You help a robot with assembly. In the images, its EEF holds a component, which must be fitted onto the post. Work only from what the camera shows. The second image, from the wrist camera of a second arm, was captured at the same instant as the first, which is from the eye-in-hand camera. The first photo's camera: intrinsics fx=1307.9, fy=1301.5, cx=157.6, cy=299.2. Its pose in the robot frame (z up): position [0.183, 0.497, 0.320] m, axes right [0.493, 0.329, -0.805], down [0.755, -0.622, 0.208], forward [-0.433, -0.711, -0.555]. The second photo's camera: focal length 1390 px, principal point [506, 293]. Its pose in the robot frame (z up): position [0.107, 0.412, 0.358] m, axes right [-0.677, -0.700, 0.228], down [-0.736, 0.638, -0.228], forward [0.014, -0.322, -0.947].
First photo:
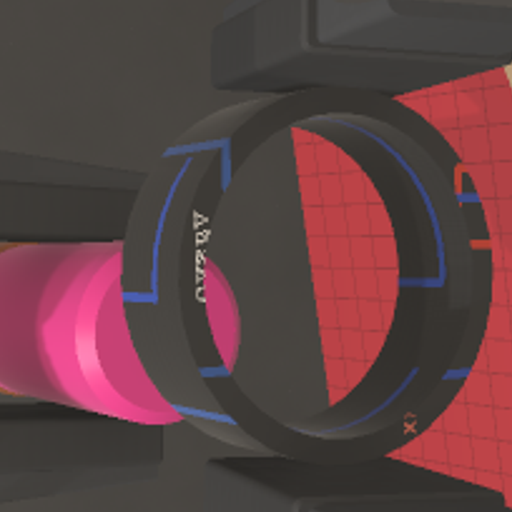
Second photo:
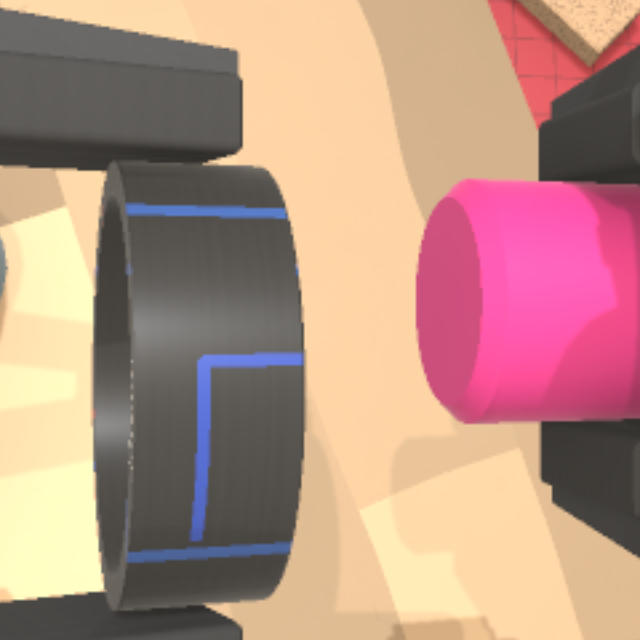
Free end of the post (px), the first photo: [167, 333]
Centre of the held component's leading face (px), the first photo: [277, 275]
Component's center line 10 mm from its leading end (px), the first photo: [324, 276]
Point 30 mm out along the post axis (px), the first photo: [291, 346]
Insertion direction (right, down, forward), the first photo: [-0.46, -0.03, 0.89]
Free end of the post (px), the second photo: [446, 301]
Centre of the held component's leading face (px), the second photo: [258, 381]
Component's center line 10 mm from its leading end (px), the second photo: [155, 383]
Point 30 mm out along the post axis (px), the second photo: [141, 300]
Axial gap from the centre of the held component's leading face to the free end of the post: 1.80 cm
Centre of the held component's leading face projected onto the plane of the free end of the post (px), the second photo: [429, 378]
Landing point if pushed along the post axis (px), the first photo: [205, 274]

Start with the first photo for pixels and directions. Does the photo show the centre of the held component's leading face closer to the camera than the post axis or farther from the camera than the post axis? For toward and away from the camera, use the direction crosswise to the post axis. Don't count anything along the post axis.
Farther

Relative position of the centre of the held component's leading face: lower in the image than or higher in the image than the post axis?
Higher

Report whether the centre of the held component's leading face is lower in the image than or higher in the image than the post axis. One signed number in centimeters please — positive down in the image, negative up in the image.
-0.82

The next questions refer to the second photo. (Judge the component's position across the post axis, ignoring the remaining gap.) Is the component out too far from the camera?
Yes
